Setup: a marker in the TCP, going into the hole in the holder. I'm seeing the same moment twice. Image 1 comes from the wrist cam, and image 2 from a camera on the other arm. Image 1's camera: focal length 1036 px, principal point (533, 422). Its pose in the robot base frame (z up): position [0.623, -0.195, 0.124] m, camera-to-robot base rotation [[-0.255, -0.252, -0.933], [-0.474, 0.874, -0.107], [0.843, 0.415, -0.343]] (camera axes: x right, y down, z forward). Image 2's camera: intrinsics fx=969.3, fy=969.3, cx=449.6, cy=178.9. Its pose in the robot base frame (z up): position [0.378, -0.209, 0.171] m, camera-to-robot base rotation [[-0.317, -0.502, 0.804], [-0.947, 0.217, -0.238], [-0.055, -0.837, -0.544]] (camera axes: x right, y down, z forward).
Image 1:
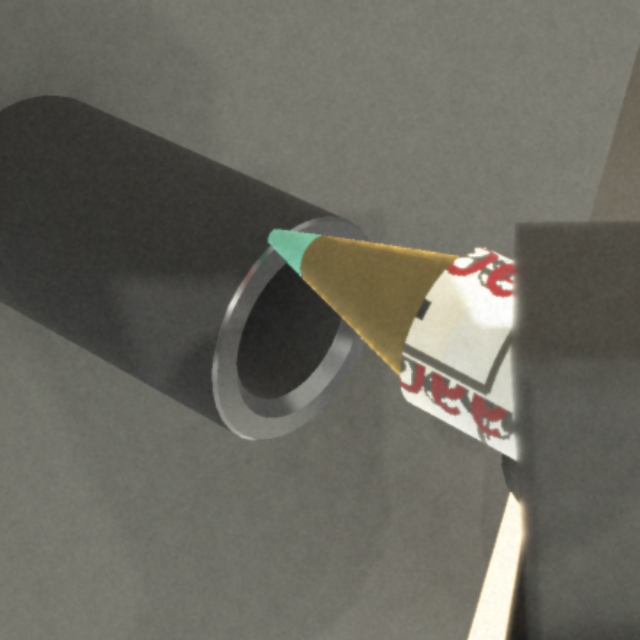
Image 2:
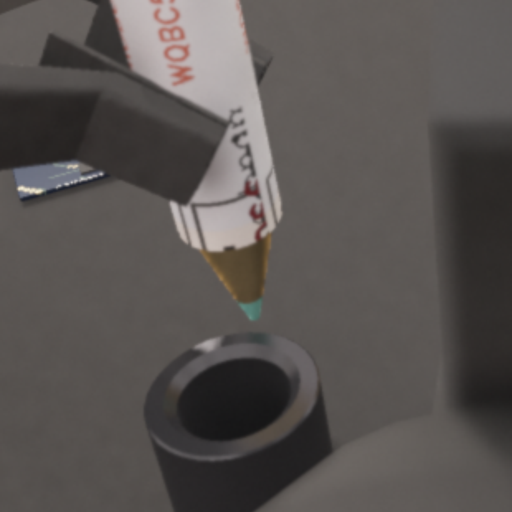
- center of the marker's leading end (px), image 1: (274, 236)
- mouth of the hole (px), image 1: (304, 332)
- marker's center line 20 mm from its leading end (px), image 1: (417, 309)
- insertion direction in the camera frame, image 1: [-0.84, -0.41, 0.34]
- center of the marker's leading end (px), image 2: (254, 317)
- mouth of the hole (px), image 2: (232, 390)
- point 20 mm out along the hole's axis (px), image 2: (211, 303)
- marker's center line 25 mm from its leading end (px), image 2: (229, 215)
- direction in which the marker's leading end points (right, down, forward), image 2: [0.06, 0.80, 0.59]
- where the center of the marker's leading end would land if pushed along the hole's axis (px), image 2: (255, 321)
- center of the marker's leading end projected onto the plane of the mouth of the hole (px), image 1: (266, 232)

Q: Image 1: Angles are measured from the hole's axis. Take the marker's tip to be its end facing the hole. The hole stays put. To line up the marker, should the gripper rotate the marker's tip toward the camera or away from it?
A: Rotate the tip 3° away from the camera.

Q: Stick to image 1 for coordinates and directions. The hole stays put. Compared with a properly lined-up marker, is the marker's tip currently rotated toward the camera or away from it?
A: The tip is rotated 3° toward the camera.

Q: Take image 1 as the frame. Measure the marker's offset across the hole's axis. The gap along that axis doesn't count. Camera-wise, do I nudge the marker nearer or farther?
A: farther

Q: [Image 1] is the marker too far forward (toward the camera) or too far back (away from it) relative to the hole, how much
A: too far forward, 15.6 mm

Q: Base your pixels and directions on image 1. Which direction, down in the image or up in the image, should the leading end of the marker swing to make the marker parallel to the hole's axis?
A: down

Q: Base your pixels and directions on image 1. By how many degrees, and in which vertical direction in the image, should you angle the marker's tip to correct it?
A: 2° down

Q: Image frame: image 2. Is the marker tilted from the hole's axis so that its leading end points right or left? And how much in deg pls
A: 1° right

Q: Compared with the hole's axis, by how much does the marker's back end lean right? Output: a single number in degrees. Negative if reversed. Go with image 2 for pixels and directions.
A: -1
